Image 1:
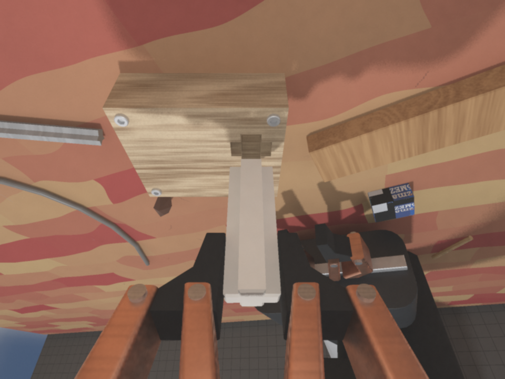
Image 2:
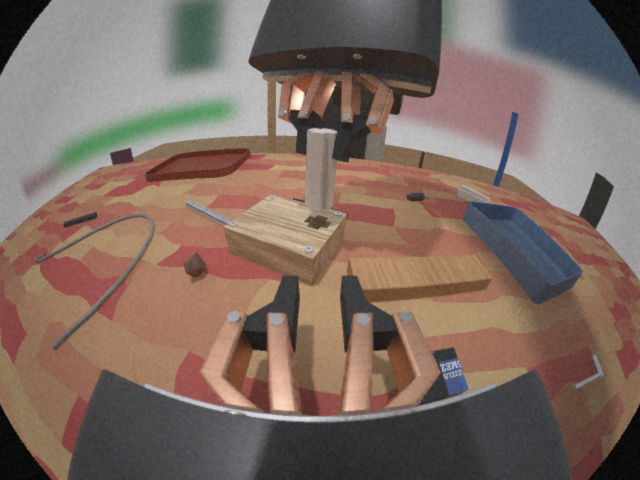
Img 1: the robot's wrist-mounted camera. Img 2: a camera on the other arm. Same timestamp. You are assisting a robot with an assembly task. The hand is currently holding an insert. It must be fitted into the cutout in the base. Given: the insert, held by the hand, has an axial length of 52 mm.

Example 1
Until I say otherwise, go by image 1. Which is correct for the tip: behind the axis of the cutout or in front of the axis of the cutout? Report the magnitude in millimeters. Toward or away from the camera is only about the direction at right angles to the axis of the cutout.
0.0 mm
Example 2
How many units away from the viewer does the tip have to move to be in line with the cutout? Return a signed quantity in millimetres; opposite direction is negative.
0.0
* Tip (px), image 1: (251, 171)
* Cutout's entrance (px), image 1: (251, 149)
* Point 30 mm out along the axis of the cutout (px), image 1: (250, 205)
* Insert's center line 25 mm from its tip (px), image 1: (251, 223)
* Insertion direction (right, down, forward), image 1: [0.00, -0.81, 0.59]
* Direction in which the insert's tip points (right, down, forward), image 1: [-0.01, -0.81, 0.59]
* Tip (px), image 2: (318, 205)
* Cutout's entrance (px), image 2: (317, 222)
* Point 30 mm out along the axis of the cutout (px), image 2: (319, 182)
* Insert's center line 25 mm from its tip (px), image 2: (320, 171)
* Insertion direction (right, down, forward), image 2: [-0.05, 0.81, 0.59]
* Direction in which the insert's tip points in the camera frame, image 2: [-0.06, 0.81, 0.59]
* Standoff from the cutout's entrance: 13.0 mm
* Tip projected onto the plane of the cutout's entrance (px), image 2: (317, 222)
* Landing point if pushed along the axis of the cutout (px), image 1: (251, 149)
